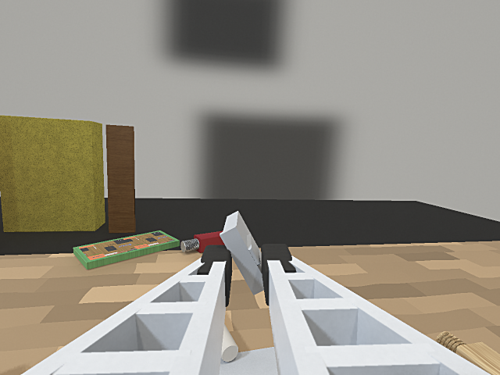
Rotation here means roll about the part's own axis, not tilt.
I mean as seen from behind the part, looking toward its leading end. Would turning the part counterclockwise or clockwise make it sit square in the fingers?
clockwise
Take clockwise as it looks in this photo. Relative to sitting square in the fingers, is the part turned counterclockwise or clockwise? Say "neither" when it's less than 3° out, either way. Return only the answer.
counterclockwise
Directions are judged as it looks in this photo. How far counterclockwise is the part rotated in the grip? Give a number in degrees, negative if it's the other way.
27
